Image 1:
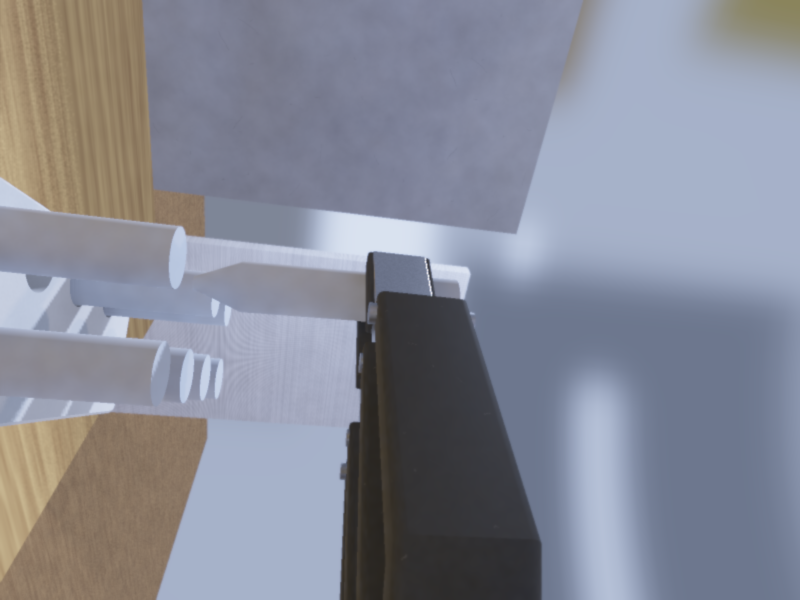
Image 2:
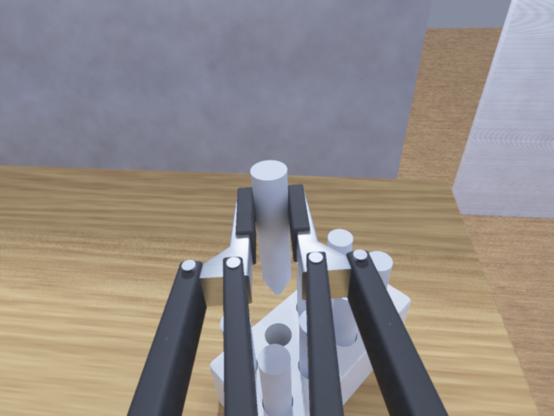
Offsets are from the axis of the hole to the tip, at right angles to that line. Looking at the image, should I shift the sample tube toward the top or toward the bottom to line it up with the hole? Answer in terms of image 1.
Shift it toward the top of the image.
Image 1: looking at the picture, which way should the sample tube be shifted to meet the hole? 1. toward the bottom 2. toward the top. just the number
2
